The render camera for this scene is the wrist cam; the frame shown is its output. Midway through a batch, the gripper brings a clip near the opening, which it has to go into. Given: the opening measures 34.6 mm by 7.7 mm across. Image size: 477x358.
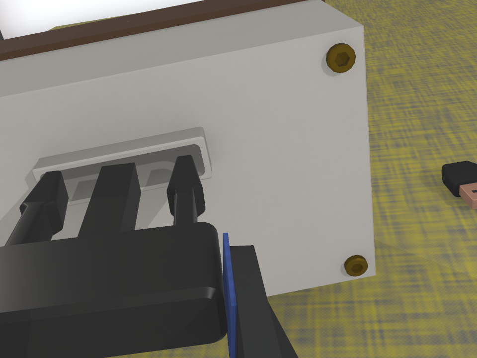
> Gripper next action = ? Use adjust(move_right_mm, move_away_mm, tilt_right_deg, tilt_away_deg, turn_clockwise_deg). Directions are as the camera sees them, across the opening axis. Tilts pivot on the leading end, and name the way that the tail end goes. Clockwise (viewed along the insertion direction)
adjust(0.1, 0.3, 0, 0, -5)

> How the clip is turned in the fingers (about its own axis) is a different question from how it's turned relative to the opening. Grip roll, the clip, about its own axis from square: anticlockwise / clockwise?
Anticlockwise

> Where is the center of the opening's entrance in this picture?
(123, 174)

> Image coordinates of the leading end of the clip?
(122, 178)

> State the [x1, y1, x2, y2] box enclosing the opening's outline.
[38, 143, 206, 205]

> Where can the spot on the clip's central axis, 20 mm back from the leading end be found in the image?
(108, 231)

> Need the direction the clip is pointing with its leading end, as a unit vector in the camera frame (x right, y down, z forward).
[-0.09, -0.47, 0.88]

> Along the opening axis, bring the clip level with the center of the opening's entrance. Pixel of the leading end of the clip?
(123, 173)
